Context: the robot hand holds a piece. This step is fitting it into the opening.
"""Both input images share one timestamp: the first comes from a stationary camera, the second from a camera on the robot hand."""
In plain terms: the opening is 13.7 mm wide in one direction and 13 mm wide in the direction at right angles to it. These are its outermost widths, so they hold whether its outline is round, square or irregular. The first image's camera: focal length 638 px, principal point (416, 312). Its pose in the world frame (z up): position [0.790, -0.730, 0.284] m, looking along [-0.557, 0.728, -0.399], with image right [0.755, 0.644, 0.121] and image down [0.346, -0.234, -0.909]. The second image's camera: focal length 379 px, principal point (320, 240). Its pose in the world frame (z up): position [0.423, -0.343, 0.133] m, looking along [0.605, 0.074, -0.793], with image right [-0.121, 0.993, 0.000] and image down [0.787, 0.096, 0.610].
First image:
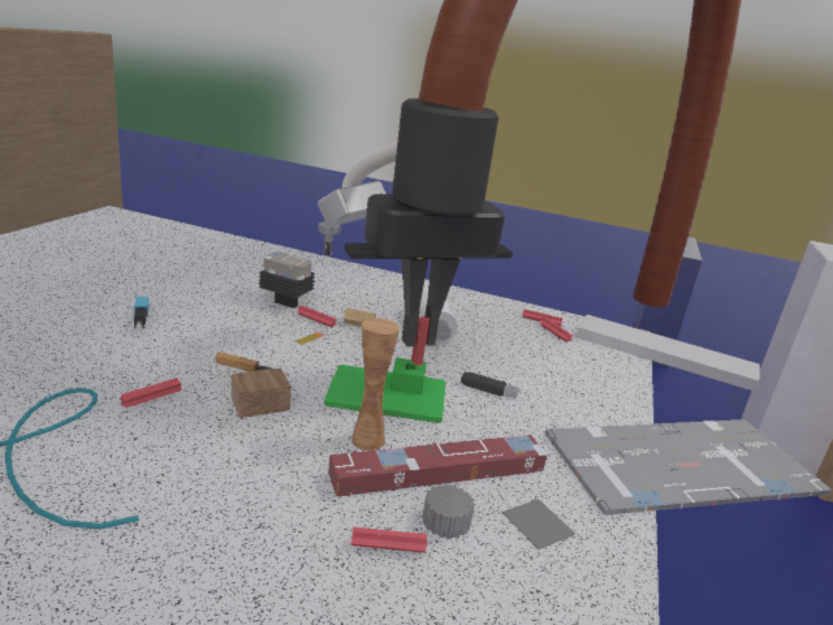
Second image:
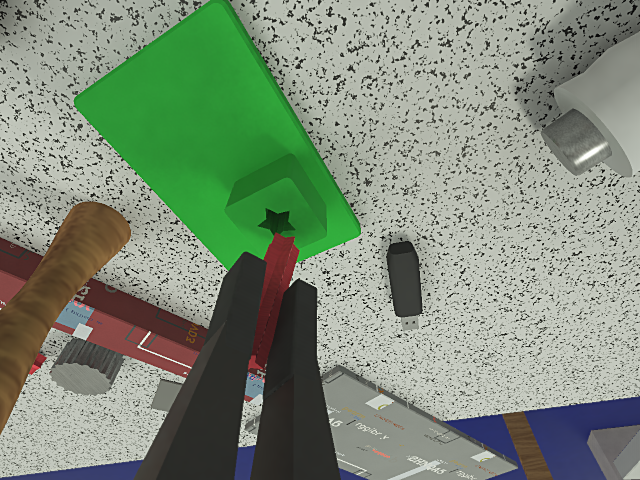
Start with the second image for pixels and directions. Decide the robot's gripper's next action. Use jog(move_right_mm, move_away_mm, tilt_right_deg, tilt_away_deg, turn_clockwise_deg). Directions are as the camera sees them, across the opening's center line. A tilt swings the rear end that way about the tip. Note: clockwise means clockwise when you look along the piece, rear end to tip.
jog(-3.6, -4.7, 9, -7, 0)
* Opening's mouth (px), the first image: (409, 366)
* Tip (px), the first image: (417, 362)
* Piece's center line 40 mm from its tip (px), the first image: (422, 324)
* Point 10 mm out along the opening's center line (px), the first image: (411, 356)
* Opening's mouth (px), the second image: (277, 223)
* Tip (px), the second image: (284, 243)
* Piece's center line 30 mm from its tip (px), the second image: (259, 314)
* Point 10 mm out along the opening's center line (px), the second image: (274, 240)
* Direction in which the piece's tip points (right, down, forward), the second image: [0.17, -0.68, 0.72]
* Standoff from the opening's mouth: 5.2 mm
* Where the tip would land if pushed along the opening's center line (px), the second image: (285, 234)
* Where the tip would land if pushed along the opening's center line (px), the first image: (416, 367)
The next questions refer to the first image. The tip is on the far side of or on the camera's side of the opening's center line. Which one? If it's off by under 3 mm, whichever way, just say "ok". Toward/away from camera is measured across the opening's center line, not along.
ok
